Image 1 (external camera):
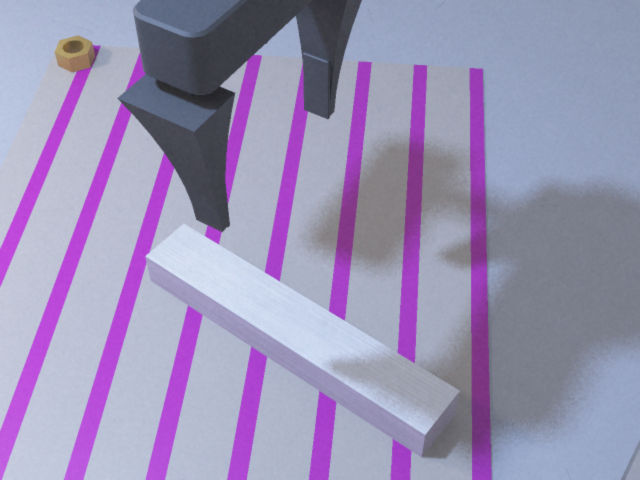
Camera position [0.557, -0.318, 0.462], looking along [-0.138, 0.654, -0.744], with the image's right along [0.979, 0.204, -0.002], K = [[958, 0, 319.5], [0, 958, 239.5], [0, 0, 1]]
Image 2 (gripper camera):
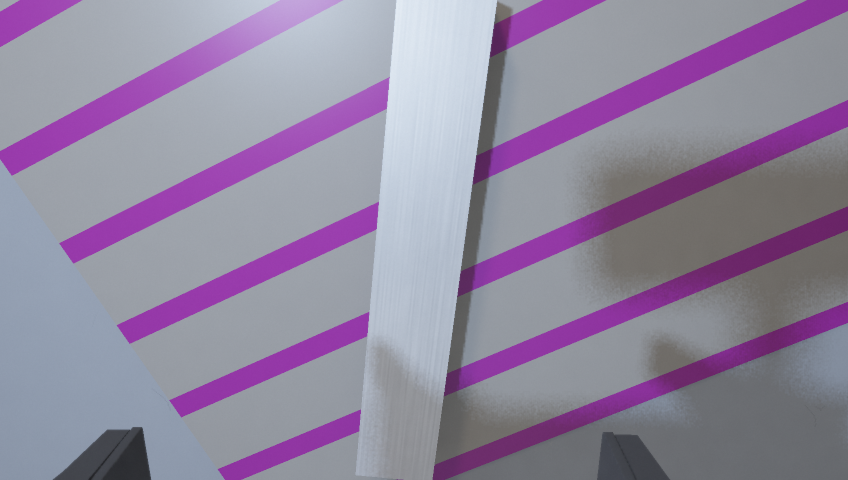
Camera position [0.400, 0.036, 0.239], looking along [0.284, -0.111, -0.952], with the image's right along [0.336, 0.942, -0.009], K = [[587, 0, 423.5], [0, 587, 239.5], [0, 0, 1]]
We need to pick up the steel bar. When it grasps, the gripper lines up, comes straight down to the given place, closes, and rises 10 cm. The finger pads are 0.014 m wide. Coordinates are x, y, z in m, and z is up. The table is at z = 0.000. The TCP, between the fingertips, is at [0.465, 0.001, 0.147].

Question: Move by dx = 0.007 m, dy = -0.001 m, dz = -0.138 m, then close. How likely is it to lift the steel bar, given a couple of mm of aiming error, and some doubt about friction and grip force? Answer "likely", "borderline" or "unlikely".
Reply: likely

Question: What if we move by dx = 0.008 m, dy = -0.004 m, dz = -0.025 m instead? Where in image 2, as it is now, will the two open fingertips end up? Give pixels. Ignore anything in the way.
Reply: [195, 419] and [558, 422]

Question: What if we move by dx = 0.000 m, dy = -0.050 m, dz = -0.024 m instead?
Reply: [6, 450] and [362, 453]
